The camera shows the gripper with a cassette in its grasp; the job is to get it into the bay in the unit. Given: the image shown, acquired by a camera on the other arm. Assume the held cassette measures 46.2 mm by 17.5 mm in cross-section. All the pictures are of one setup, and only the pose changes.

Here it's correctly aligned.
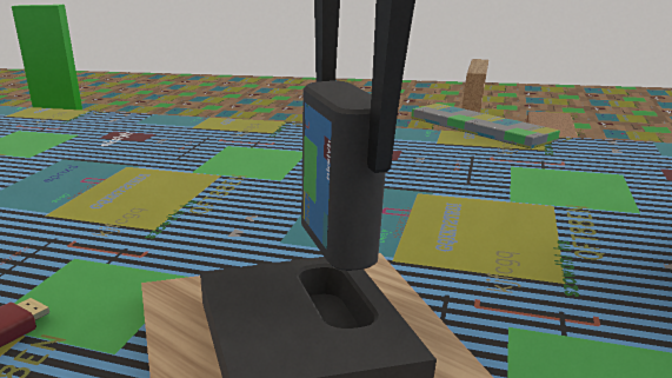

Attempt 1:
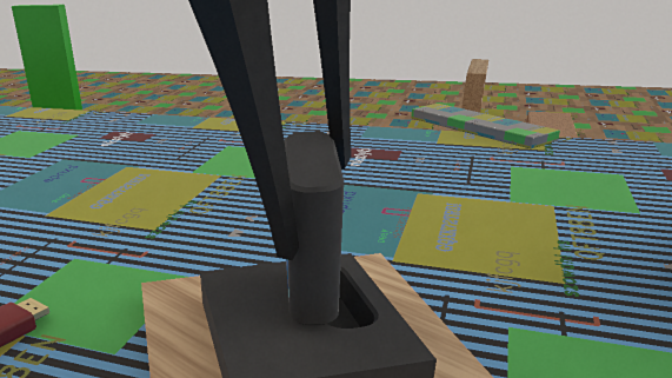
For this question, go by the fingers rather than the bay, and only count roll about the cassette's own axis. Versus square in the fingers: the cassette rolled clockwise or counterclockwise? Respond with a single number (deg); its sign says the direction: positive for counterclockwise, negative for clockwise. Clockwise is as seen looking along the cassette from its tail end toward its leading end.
26

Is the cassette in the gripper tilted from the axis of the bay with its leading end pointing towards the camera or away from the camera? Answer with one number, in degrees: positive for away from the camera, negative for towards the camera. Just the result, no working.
6

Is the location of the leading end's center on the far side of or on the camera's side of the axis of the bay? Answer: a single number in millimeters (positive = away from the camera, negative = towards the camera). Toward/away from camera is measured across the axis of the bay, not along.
-4

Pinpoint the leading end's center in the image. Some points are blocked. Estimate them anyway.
(310, 288)

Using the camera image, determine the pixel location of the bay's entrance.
(334, 292)

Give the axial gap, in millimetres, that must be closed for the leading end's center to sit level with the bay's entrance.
4 mm

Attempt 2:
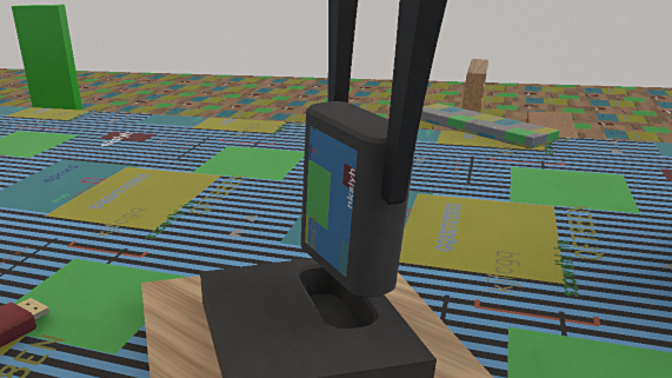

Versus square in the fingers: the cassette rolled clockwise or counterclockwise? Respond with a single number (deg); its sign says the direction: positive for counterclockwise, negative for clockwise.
12

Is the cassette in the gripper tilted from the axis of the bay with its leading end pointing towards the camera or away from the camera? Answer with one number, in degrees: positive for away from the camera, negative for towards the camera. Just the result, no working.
1

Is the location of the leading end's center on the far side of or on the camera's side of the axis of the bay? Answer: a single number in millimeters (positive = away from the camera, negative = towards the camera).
-8

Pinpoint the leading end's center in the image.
(345, 266)

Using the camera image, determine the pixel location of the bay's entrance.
(334, 292)

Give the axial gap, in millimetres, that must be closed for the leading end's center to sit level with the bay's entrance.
16 mm

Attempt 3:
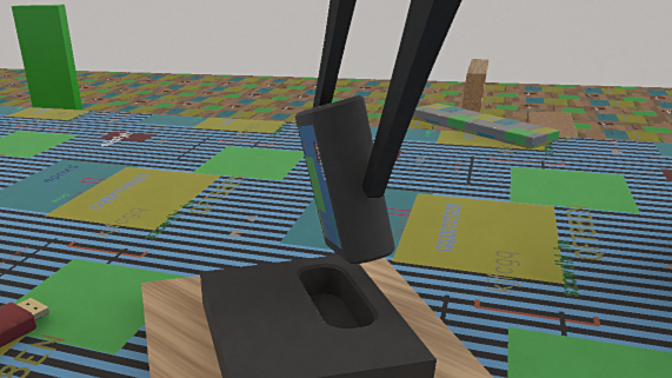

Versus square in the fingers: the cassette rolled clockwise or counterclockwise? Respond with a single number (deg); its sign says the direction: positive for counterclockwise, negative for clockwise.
0

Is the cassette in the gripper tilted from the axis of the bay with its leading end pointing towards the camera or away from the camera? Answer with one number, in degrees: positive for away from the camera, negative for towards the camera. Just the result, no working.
-12

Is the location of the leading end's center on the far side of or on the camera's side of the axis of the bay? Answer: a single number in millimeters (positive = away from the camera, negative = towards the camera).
3

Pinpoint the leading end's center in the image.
(358, 248)

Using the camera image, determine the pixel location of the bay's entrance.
(334, 292)

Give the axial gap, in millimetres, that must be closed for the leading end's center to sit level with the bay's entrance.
18 mm
